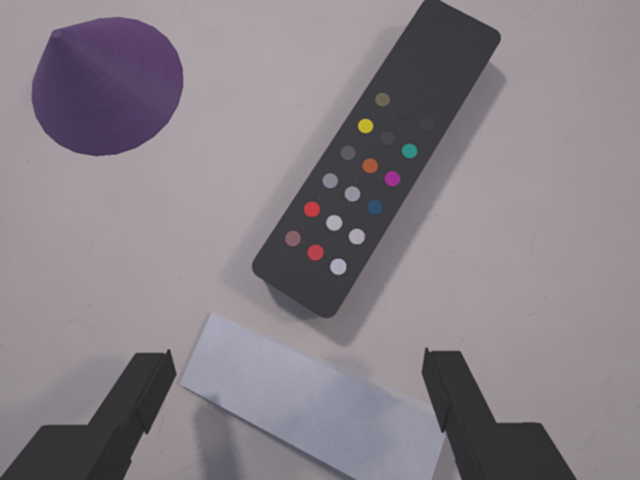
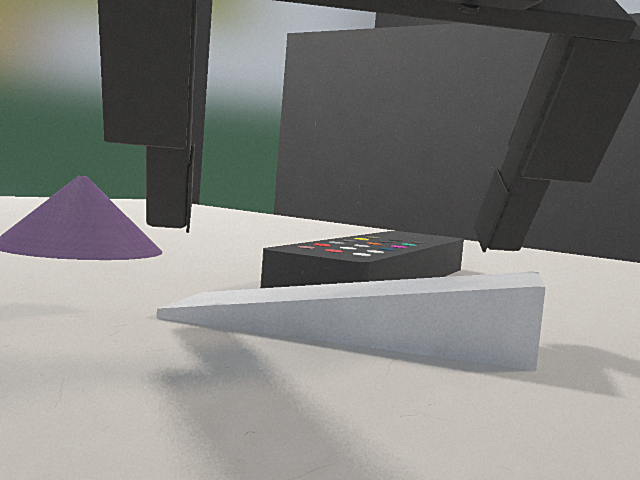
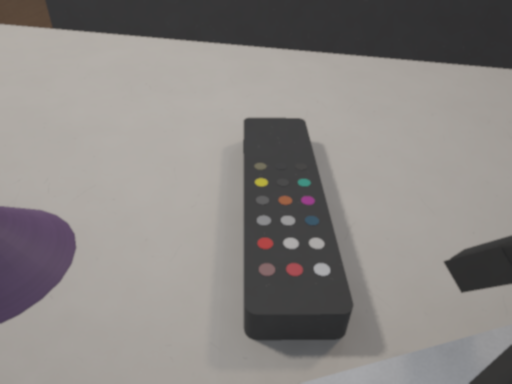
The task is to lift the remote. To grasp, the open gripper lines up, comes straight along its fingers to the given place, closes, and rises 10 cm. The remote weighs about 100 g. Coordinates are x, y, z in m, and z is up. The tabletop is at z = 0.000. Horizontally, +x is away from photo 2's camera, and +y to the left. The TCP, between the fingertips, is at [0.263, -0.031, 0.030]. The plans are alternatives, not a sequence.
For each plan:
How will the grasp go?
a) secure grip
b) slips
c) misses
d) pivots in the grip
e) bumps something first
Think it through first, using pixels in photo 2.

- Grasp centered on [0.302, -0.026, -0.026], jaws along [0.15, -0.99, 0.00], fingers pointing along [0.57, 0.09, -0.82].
Open fingertips: [187, 354] and [431, 364]
Their height above the table: -0.026 m
Way in: a finger hits the table at [460, 316].
Answer: e

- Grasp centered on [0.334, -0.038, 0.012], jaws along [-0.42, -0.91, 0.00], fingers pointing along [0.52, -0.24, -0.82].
Open fingertips: [250, 246] and [458, 274]
Their height above the table: 0.012 m
Way in: clear.
The fingers overlap it by 0.012 m from their tips.
Width at the pads: 0.043 m
Once gripped, the pads press on it head-on.
Weight: about 100 g
Center of mass: [380, 261]
The pads can hold that.
Answer: a
